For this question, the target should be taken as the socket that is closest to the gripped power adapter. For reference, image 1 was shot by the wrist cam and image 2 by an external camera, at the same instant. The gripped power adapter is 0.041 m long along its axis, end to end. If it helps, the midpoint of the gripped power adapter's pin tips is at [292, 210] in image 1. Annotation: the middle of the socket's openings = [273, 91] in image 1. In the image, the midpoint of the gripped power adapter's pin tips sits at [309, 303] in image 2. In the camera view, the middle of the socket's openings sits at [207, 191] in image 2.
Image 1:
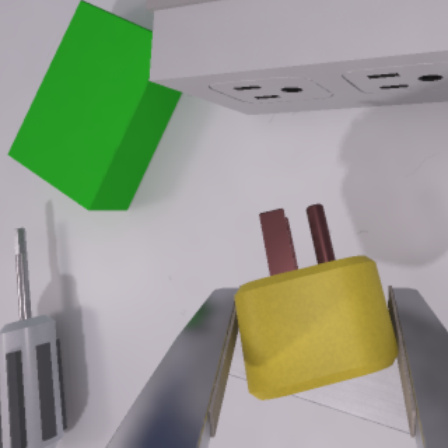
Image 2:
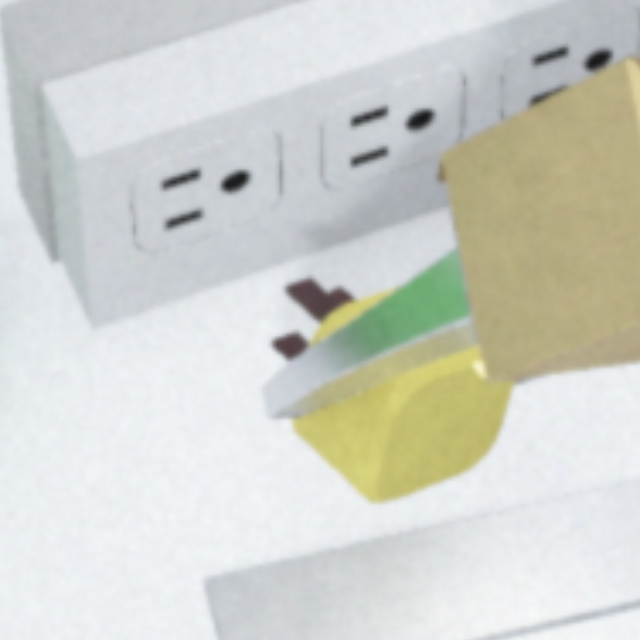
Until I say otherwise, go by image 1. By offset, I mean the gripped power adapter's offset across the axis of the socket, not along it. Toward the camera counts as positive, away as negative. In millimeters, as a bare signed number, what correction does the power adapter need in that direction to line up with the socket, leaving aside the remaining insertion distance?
-5

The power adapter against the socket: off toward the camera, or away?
toward the camera

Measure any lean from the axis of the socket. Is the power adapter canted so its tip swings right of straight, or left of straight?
Left

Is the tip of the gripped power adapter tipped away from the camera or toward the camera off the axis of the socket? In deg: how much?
away, 12.7°

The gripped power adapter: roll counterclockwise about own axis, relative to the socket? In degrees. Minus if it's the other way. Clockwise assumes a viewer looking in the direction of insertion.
-20.0

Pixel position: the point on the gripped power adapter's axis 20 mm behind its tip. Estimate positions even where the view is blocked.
[308, 287]

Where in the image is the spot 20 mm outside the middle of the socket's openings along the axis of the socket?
[271, 160]

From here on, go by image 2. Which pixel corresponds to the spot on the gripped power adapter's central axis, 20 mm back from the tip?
[376, 363]

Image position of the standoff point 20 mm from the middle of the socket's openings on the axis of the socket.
[245, 267]

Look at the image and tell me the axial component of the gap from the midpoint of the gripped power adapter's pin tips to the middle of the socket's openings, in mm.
34 mm

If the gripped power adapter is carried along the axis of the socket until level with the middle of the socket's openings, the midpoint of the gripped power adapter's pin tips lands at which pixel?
[243, 172]

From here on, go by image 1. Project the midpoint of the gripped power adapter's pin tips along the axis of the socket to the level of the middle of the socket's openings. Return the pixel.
[294, 87]
